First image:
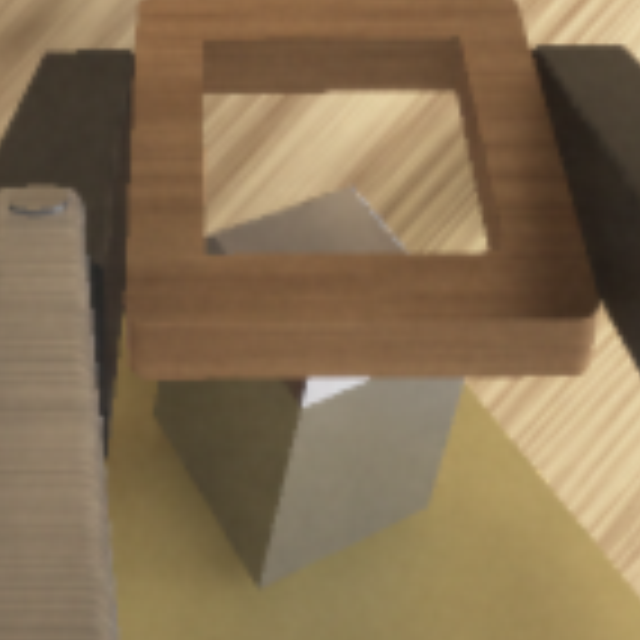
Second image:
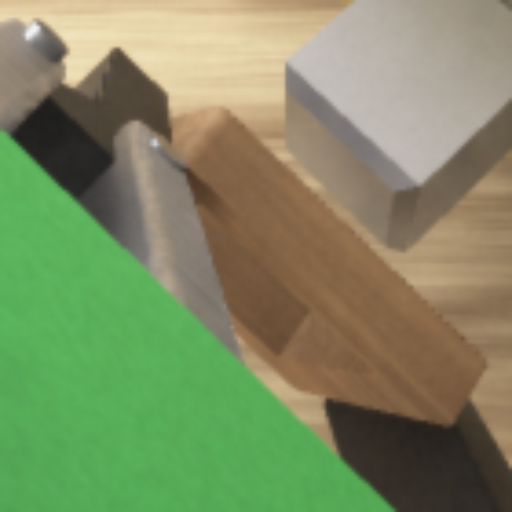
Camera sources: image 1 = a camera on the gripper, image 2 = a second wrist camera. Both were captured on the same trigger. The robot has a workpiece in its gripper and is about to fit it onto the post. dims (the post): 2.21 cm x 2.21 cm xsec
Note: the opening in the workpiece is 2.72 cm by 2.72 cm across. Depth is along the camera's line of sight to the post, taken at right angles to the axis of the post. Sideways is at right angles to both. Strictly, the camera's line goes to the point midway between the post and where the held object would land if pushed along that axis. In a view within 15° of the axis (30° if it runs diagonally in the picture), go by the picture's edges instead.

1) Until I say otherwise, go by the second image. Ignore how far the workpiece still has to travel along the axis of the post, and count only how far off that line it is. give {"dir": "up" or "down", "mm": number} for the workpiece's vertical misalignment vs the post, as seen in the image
{"dir": "down", "mm": 1.5}
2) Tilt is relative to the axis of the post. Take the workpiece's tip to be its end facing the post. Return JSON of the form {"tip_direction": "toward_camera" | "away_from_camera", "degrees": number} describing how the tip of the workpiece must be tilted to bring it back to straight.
{"tip_direction": "toward_camera", "degrees": 2}
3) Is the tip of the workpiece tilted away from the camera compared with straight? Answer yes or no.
yes
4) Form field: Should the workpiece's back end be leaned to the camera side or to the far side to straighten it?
The back end should be leaned 2° to the far side.
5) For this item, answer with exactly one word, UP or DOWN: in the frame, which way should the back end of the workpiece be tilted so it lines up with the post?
UP
